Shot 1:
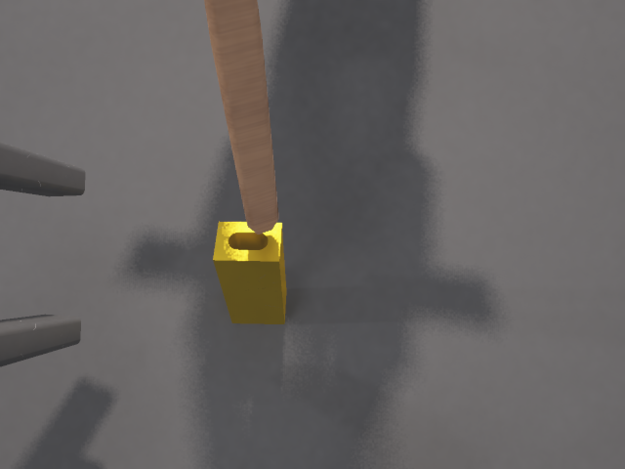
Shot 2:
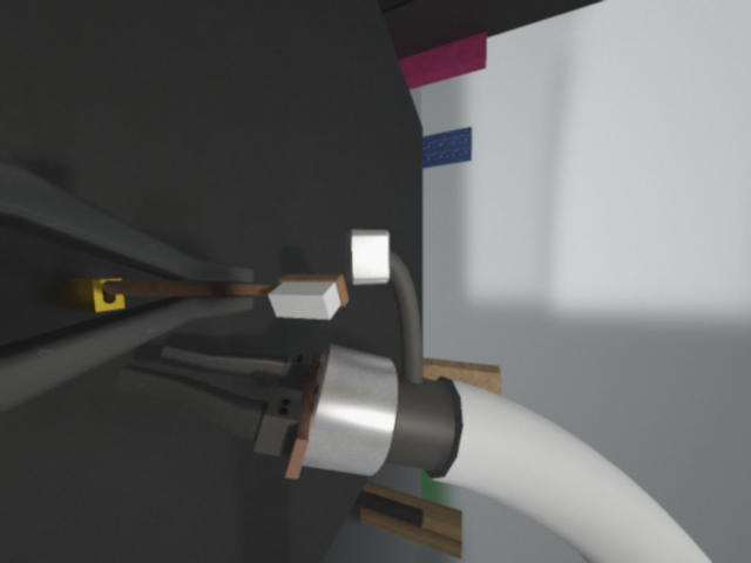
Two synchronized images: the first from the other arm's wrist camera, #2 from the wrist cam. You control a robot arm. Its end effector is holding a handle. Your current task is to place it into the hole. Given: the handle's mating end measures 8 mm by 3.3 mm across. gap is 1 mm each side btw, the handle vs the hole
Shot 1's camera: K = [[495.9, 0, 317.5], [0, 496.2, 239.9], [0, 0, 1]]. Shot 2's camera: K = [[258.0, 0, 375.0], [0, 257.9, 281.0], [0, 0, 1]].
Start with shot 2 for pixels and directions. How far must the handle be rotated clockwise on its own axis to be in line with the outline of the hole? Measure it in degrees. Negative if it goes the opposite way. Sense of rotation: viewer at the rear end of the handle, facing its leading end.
23
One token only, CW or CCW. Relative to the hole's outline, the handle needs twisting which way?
CW
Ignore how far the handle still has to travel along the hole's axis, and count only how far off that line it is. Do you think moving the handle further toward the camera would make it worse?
Yes
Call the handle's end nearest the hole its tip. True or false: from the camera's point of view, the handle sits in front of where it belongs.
True
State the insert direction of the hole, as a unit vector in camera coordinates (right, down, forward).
[-0.93, 0.00, 0.37]
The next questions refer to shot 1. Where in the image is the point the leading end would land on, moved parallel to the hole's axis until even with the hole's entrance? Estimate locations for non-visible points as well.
(264, 234)
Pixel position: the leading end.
(264, 229)
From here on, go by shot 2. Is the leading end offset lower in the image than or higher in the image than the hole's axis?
Higher
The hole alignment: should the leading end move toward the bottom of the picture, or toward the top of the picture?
Down
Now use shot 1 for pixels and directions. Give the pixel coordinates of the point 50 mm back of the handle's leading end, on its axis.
(240, 68)
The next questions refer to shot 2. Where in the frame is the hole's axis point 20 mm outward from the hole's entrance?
(130, 295)
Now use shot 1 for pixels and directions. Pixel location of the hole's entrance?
(248, 241)
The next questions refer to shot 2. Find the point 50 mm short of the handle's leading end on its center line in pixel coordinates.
(171, 288)
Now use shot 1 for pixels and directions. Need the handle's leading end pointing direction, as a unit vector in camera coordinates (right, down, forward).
[-0.02, 0.50, 0.86]
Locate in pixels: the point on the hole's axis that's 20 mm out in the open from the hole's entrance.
(239, 190)
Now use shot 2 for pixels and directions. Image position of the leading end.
(105, 287)
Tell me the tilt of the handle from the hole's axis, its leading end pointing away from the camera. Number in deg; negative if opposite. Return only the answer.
-3
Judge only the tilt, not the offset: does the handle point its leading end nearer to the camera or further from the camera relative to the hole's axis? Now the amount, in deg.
Nearer, 3°
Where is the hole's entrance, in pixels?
(109, 294)
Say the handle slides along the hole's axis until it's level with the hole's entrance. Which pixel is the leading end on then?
(103, 287)
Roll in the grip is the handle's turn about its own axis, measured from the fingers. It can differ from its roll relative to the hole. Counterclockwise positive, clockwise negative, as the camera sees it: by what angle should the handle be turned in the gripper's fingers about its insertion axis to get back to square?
-30°
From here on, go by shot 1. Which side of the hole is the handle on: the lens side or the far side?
the far side
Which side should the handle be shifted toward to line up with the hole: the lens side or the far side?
the lens side
